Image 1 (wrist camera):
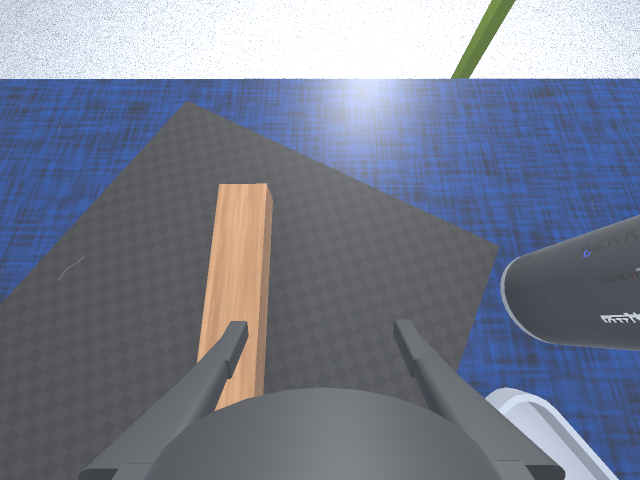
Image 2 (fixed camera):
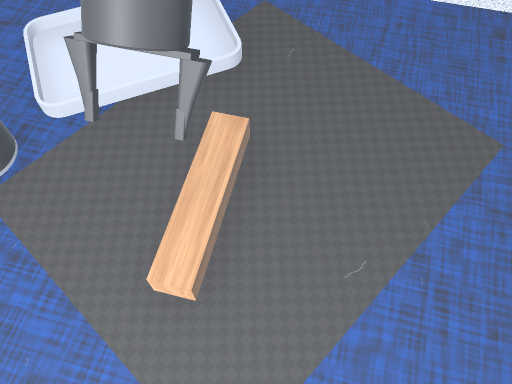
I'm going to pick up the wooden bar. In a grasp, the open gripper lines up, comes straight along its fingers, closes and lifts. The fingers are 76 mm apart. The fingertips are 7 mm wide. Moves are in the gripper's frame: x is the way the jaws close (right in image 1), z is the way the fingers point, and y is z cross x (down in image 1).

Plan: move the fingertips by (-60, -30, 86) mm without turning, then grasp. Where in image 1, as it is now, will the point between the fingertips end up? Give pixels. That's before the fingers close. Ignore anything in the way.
(246, 231)

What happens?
It's held firmly, and lifts cleanly.

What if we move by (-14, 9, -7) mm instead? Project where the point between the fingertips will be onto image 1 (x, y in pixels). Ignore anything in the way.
(293, 352)

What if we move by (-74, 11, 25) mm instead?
(203, 319)
